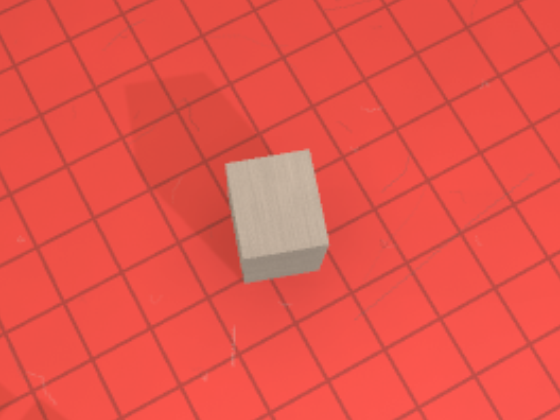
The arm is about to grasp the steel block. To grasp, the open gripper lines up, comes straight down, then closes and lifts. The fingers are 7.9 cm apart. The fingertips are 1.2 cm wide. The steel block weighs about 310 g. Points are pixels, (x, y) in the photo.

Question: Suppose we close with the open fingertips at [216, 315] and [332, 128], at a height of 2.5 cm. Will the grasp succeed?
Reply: Yes
